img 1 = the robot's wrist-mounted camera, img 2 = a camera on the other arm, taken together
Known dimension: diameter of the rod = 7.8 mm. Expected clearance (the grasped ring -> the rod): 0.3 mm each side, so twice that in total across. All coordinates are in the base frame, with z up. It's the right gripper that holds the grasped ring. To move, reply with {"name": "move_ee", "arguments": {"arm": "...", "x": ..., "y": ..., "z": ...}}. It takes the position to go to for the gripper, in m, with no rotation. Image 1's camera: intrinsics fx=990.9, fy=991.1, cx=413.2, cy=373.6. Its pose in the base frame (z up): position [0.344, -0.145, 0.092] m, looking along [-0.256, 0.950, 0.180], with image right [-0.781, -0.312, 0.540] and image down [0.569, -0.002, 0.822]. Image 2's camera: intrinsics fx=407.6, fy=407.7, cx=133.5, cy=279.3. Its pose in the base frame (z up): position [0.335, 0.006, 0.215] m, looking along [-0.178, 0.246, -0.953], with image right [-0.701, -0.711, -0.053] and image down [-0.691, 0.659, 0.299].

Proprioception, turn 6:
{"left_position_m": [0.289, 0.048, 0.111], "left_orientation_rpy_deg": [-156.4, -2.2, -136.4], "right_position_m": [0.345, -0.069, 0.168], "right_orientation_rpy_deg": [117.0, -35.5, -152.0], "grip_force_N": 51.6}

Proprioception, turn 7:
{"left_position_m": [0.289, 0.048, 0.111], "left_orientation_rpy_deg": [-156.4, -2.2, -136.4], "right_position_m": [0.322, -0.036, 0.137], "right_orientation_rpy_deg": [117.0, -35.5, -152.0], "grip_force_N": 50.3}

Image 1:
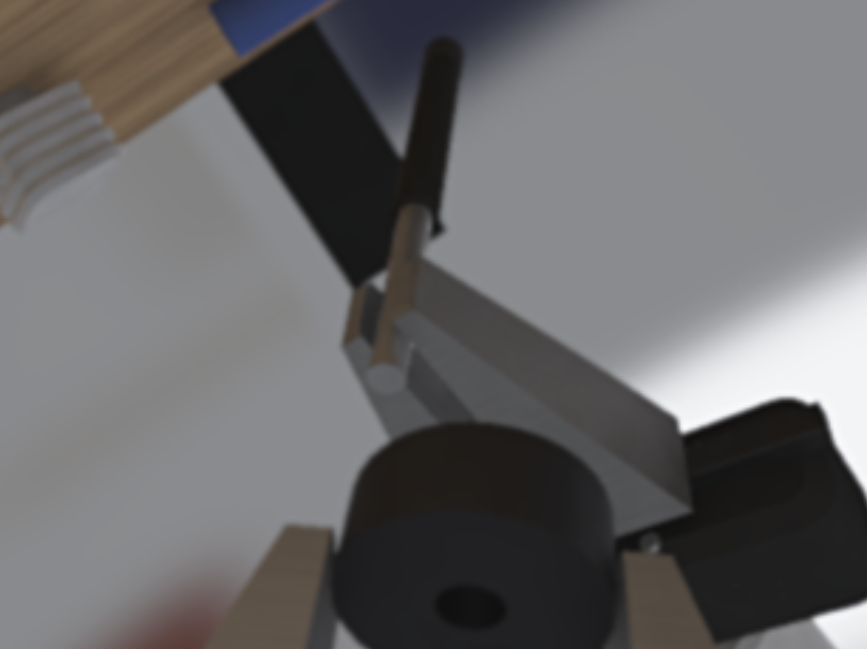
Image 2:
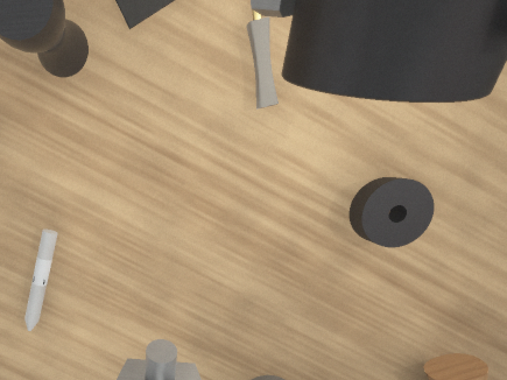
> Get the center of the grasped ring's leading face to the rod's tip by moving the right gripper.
{"name": "move_ee", "arguments": {"arm": "right", "x": 0.306, "y": 0.031, "z": 0.128}}

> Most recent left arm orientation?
[-156.4, -2.2, -136.4]
